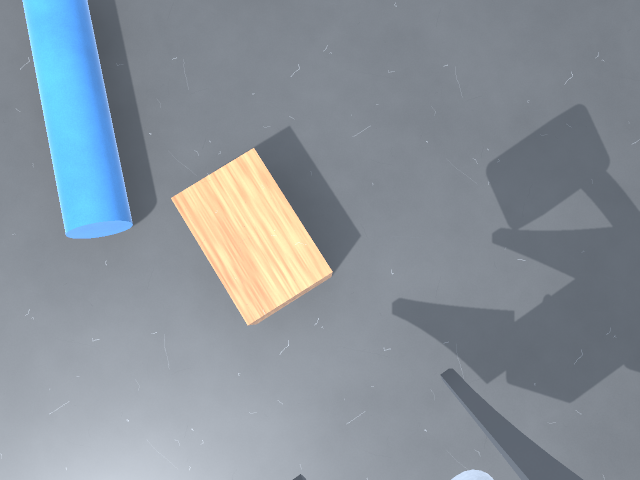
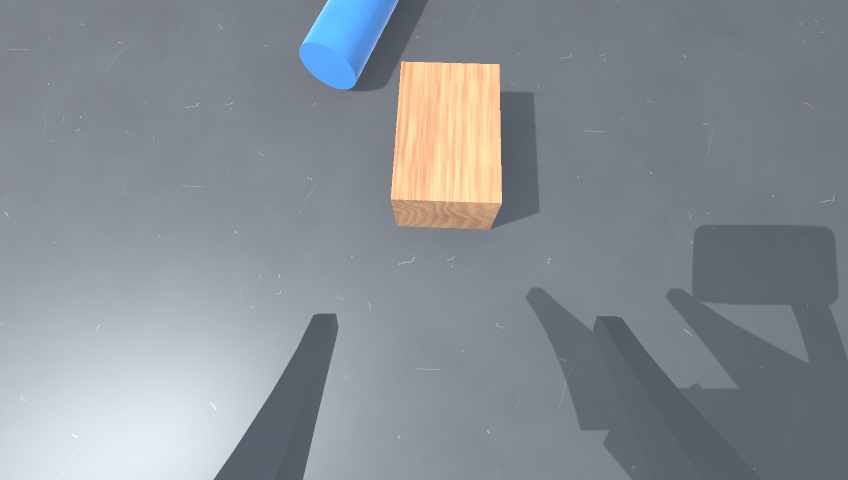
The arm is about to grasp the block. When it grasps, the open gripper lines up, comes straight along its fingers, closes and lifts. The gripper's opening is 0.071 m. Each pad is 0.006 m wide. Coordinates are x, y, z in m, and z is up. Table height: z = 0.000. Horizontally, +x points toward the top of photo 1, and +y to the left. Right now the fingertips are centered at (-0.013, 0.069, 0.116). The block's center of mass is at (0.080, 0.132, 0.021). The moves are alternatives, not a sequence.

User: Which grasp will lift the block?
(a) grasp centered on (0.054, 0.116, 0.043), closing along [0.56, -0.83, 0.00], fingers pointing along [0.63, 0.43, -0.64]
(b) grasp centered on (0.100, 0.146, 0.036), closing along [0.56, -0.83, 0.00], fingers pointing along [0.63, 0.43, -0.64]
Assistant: (b)
